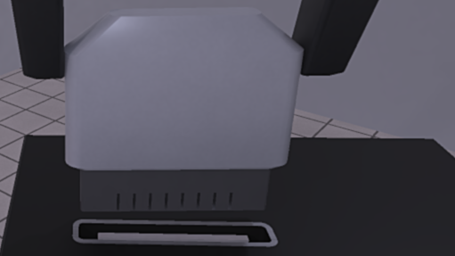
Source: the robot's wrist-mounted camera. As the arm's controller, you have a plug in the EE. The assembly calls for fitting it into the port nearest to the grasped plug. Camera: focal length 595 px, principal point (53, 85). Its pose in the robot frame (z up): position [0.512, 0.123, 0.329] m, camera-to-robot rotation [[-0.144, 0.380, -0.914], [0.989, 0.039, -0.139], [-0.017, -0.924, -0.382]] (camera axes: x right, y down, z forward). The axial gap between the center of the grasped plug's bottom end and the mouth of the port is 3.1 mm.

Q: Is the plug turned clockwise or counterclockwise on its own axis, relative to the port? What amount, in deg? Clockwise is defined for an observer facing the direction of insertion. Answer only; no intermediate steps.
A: 2° counterclockwise

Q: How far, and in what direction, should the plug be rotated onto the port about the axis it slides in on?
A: 2 degrees clockwise

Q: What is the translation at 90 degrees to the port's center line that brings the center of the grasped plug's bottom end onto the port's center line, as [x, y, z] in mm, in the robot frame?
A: [4.1, 0.3, 0.0]

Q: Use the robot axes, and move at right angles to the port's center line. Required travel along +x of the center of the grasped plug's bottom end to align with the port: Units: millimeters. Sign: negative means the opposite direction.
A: 4

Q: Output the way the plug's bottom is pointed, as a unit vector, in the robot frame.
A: [0.00, 0.00, -1.00]

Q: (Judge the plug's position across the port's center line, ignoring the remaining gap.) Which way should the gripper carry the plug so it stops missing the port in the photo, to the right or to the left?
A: It should carry it to the right.

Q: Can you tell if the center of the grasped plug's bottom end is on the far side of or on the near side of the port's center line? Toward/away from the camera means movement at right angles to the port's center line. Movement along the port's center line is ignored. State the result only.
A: Far side

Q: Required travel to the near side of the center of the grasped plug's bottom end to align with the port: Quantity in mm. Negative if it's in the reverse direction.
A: 4
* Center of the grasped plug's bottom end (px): (171, 204)
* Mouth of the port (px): (172, 232)
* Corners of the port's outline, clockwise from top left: (78, 222), (264, 226), (272, 243), (78, 239)
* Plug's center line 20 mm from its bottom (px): (178, 105)
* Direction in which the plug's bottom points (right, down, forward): [0.02, 0.92, 0.38]
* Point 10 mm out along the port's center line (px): (176, 184)
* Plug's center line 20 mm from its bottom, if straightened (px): (178, 105)
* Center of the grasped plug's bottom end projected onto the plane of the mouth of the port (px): (170, 219)
